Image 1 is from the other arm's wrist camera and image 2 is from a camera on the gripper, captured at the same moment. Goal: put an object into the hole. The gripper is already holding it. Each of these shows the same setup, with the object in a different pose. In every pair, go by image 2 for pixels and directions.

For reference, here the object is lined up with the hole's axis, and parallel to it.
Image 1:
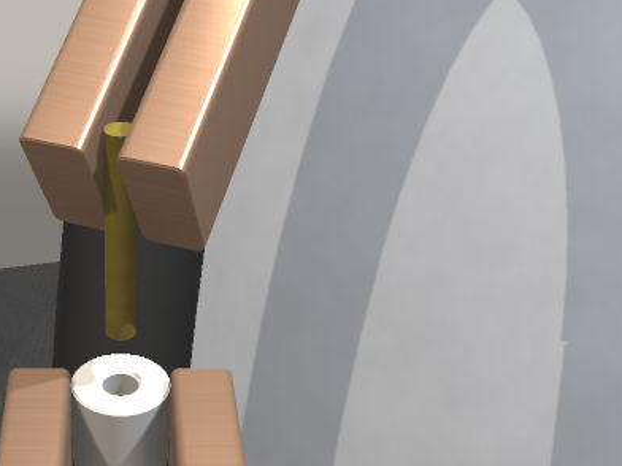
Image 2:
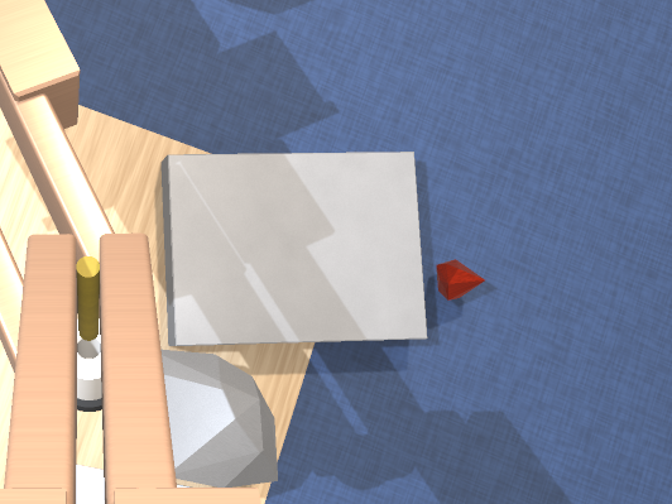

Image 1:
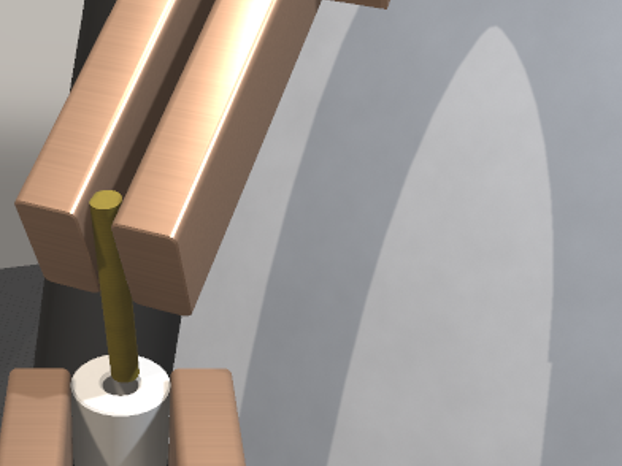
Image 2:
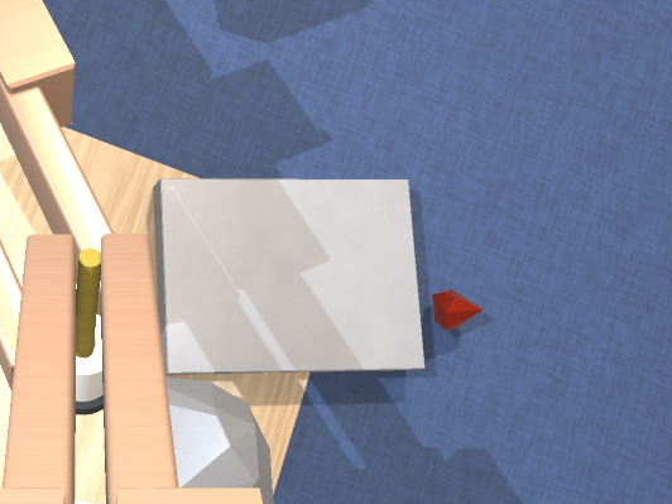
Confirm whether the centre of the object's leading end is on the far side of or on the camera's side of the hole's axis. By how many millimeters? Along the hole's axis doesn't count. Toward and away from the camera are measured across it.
2.3 mm to the camera's side
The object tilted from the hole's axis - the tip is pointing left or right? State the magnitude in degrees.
1.9° left
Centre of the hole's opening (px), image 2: [82, 342]

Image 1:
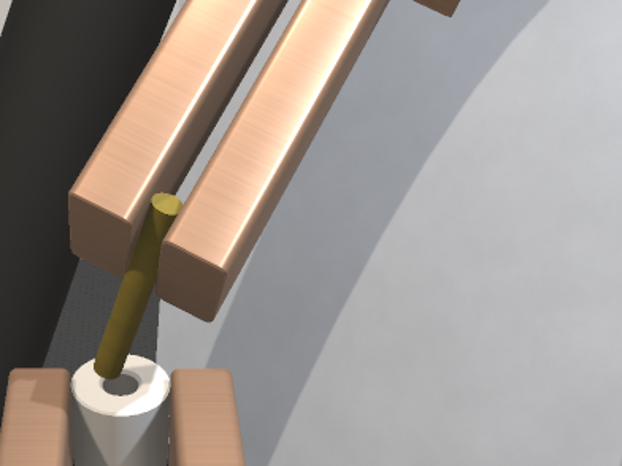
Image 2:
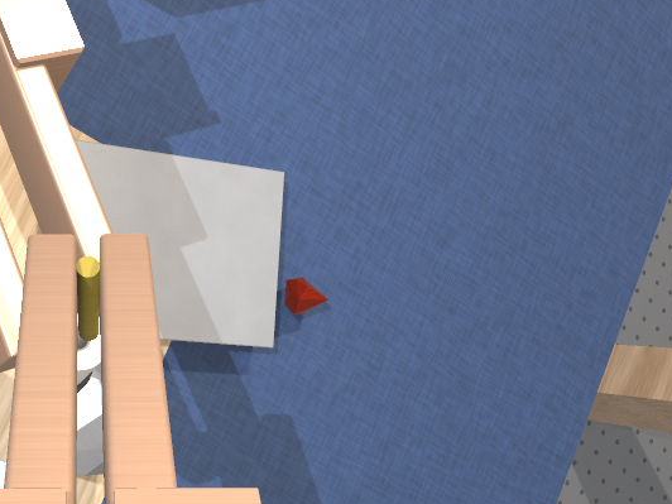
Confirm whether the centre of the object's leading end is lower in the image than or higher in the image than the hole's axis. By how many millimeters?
0.6 mm higher
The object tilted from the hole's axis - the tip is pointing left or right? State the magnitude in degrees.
16.9° right
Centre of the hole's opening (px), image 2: [77, 336]

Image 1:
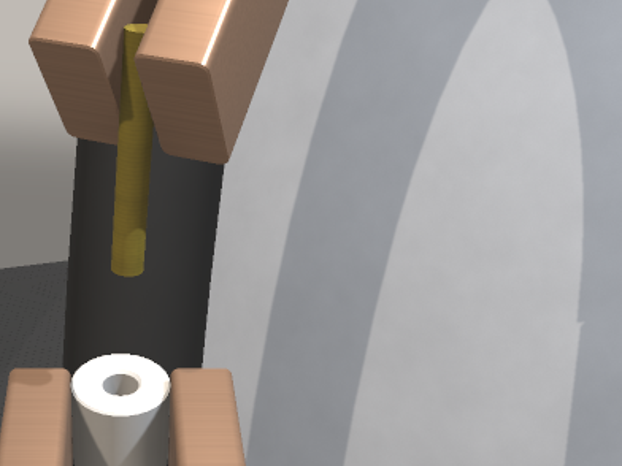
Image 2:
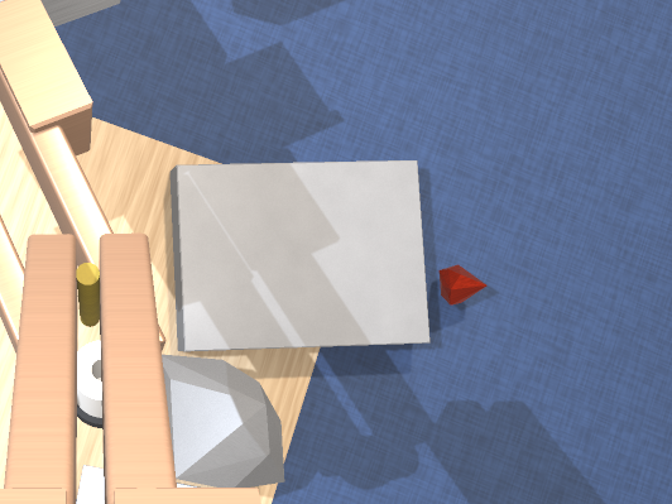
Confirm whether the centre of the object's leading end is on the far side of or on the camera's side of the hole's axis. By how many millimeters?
4.7 mm to the far side
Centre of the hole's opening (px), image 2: [102, 369]

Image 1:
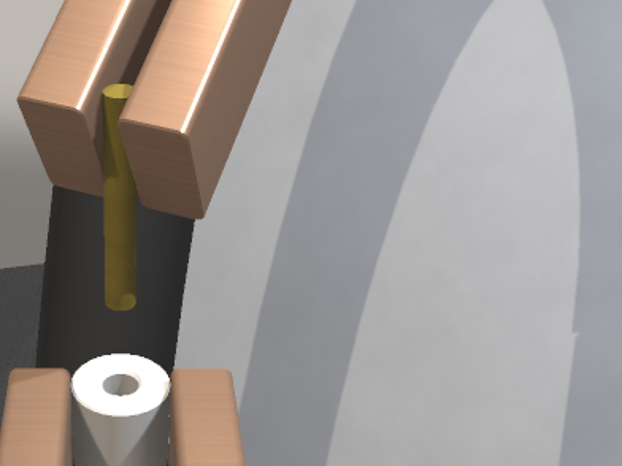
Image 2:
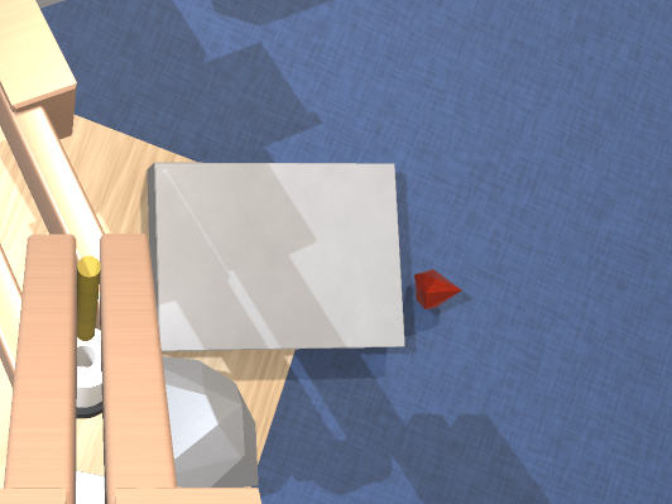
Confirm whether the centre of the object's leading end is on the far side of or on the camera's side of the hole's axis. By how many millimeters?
0.1 mm to the far side
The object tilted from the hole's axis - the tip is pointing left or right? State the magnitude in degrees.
0.0°
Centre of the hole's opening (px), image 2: [83, 355]
